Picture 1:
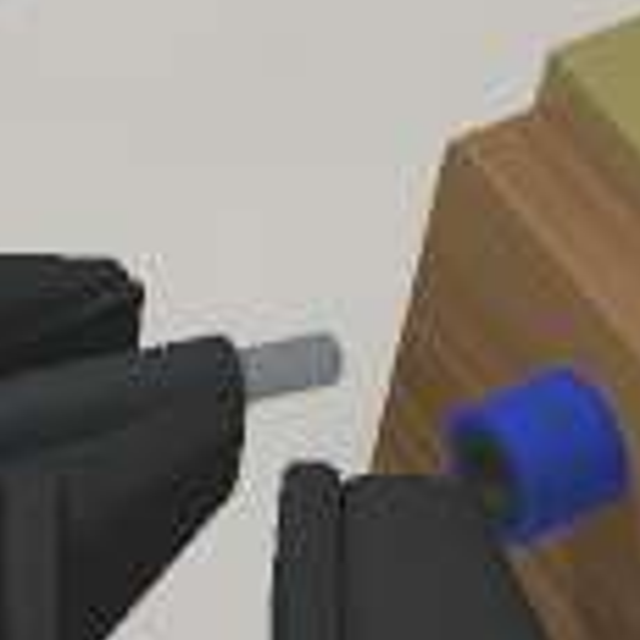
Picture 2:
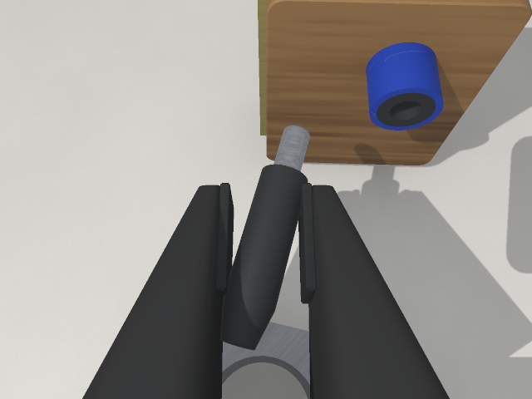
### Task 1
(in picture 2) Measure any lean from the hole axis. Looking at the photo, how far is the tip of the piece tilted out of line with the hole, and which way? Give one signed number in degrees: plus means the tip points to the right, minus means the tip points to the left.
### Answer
13°
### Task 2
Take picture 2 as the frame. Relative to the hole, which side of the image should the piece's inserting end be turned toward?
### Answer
Left
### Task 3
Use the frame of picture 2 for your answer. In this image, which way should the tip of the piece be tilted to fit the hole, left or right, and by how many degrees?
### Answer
Left, 13 degrees
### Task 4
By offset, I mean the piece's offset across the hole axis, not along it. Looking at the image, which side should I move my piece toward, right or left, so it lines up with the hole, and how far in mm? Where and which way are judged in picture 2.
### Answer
Right, 22 mm
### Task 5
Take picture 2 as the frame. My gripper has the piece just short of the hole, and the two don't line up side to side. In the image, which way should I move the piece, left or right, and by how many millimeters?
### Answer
Right, 22 mm
